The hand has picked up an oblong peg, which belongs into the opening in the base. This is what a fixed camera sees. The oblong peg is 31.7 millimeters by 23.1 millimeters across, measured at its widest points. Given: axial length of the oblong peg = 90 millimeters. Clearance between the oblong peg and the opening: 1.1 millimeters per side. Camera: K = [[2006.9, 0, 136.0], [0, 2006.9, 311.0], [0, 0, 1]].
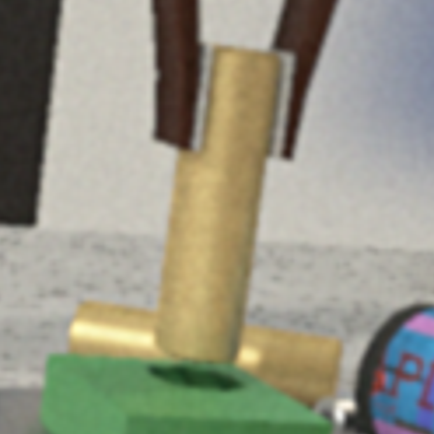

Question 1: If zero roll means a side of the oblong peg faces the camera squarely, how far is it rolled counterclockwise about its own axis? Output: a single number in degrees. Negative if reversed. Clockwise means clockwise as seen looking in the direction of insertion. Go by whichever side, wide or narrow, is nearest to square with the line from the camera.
22
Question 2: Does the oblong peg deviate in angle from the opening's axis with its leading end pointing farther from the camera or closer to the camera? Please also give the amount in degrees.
0°
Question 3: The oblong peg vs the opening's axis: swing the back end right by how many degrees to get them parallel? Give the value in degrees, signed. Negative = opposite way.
0
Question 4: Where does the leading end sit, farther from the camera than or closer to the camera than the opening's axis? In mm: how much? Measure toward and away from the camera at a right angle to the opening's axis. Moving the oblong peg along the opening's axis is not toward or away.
Can't tell exactly from this view: somewhere between 12 mm closer and 10 mm farther. I'd look again from closer, or from another side.
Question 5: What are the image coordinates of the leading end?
[195, 352]
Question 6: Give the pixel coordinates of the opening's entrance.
[194, 376]
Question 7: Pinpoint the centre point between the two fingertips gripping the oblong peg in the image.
[222, 150]
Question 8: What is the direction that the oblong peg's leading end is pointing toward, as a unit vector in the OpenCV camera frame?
[-0.12, 0.98, 0.17]
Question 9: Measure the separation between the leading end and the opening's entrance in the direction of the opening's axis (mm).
7 mm
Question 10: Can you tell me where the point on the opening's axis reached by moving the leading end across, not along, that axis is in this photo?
[197, 353]
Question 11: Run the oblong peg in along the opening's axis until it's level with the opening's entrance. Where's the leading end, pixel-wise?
[192, 376]
